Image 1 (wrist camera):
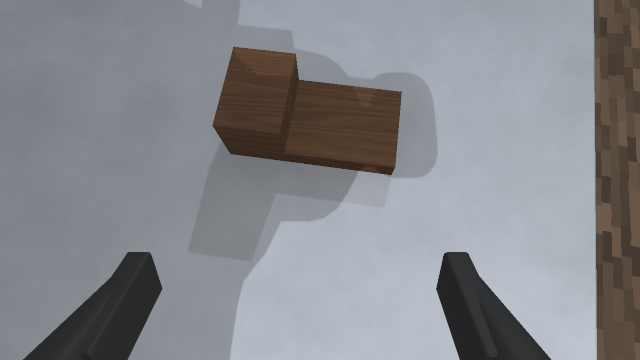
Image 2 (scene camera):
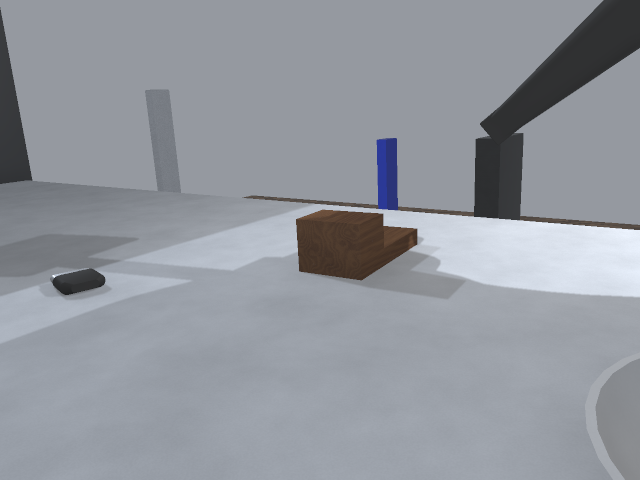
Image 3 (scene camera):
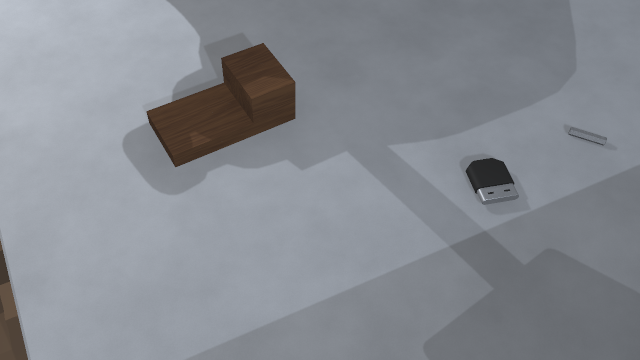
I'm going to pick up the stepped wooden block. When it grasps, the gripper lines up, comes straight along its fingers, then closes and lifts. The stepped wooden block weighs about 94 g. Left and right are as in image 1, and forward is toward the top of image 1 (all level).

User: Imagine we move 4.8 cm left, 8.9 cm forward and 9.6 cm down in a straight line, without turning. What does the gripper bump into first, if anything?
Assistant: The stepped wooden block
